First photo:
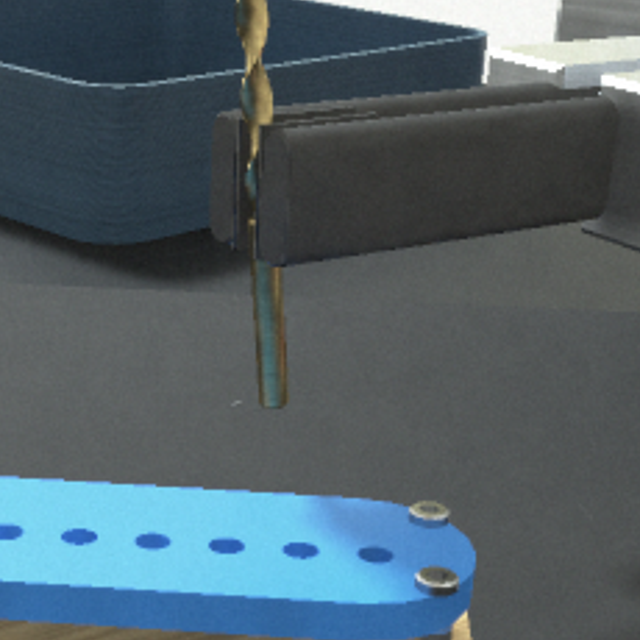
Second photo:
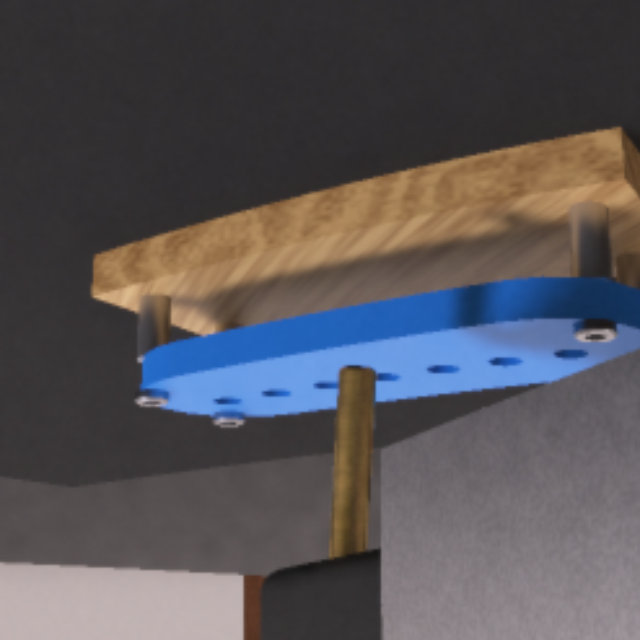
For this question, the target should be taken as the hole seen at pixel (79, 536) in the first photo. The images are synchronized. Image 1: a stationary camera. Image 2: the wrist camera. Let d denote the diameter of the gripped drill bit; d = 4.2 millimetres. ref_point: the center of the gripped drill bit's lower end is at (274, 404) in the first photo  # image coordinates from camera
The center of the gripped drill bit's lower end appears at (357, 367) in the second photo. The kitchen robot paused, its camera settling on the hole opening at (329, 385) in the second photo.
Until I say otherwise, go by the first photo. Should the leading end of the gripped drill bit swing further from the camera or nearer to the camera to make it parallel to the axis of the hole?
Nearer

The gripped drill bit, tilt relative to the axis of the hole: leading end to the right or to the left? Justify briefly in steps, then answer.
Leading end at (274, 404)
50 mm back along its center line: (252, 37)
If it were straight, that would be at (295, 32)
The difference has a component of 43.5 px to the left
At about 7.99 px/mm, that's 43.5 / 7.99 = 5.4 mm
Its tail end leans asin(5.4 / 50) = 6° that way, so its leading end points to the right
Answer: Right

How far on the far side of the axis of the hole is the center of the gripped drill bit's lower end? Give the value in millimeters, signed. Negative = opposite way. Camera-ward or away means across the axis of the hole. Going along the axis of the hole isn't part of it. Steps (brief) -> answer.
The first photo: leading end at (274, 404), hole at (79, 536)
The second photo: leading end at (357, 367), hole at (329, 385)
Let g be the gap along the axis, d the offset away from the first photo's camera, and s the offset to the right in the first photo
s ≈ 25.3 mm
In the first photo it looks 18.5 mm out along the axis: 0.9 g + 0.44 d - 0.03 s = 18.5
In the second photo it looks -2.0 mm out along the axis: 0.97 g - 0.19 d - 0.14 s = -2.0
Solving: g = 7.3 mm, d = 28.9 mm
Answer: +28.9
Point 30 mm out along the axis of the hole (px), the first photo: (78, 306)
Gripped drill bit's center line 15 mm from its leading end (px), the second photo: (350, 503)
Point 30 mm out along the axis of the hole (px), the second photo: (328, 590)
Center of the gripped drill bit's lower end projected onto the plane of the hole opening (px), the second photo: (357, 304)
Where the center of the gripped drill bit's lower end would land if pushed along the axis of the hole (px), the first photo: (271, 453)

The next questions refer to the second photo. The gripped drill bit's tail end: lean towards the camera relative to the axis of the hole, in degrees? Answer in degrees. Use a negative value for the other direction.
-6

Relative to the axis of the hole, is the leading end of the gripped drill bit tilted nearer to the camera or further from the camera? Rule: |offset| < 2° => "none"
Nearer

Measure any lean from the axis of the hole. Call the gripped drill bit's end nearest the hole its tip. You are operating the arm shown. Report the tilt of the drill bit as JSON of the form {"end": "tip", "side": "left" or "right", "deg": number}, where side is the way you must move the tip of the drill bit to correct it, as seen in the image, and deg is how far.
{"end": "tip", "side": "left", "deg": 3}

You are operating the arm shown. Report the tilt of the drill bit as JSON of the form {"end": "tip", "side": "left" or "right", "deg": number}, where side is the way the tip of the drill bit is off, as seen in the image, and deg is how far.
{"end": "tip", "side": "right", "deg": 3}
